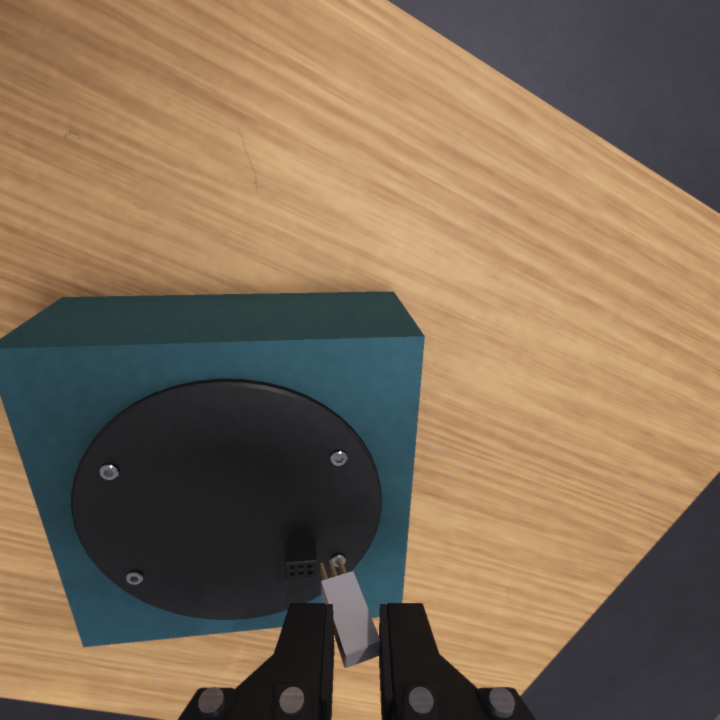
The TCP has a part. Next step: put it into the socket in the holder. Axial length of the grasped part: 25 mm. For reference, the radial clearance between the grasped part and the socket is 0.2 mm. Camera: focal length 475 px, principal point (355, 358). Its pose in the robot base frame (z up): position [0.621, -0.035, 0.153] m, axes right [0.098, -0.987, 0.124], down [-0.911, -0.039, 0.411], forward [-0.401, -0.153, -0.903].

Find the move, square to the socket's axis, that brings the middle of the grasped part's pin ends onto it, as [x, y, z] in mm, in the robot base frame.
[-8.8, 7.3, 0.0]
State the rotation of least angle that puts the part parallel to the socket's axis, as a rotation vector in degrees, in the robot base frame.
[-14, 6, 0]
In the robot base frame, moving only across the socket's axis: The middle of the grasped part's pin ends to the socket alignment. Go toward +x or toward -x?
-x
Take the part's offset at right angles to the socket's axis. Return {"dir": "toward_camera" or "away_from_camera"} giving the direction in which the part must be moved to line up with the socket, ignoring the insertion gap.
{"dir": "away_from_camera"}
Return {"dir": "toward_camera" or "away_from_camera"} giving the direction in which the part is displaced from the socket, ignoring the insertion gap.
{"dir": "toward_camera"}
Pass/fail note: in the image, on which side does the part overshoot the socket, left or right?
Right
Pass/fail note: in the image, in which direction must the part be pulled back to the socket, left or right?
Left
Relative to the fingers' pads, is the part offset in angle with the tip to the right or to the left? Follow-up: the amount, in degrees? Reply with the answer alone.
left, 20°
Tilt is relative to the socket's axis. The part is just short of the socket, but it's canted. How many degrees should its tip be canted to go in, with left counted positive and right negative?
-13°
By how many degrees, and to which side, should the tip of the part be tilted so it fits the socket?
13° to the right
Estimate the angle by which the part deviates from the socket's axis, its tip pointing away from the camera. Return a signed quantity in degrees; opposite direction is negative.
-7
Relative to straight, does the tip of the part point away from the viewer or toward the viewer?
toward
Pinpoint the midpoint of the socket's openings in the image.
(301, 570)
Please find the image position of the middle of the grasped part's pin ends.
(330, 564)
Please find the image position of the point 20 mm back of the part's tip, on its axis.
(355, 635)
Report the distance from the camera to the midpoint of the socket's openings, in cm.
15.0 cm
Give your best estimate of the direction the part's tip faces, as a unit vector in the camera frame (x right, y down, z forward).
[-0.34, -0.50, 0.80]
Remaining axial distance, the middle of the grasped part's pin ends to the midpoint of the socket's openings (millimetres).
6 mm
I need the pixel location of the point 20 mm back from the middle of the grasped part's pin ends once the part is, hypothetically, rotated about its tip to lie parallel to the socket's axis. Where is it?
(337, 633)
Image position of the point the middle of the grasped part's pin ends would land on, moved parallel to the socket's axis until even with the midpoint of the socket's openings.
(328, 546)
